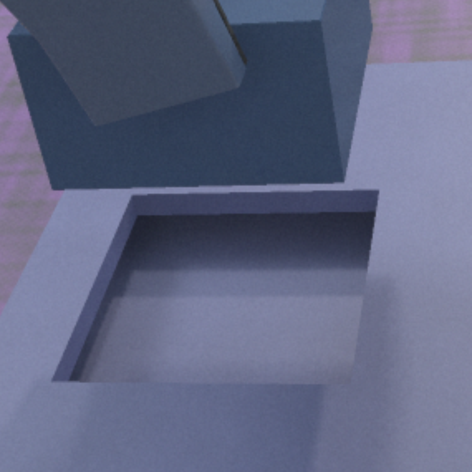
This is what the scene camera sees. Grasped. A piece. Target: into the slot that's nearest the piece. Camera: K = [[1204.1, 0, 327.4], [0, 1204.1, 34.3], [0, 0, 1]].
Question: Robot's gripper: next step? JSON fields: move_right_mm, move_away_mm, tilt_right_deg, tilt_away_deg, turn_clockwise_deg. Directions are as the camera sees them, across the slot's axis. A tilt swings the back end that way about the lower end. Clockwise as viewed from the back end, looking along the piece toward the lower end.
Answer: {"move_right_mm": -5.6, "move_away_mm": -3.2, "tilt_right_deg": 0, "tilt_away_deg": 0, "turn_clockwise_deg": 0}
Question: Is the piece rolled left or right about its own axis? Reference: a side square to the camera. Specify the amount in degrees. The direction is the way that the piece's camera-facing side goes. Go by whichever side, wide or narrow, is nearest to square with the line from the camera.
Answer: left, 17°
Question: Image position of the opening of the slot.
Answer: (228, 278)
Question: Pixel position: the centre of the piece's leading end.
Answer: (225, 103)
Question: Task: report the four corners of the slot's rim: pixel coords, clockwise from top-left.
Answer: (132, 194), (379, 189), (350, 384), (50, 381)
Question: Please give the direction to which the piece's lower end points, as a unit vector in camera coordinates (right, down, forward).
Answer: [0.12, 0.86, 0.49]
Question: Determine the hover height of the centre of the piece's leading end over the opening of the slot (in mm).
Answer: 34.1 mm
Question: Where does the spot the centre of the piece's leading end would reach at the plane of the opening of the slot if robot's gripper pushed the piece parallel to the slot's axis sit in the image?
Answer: (256, 260)
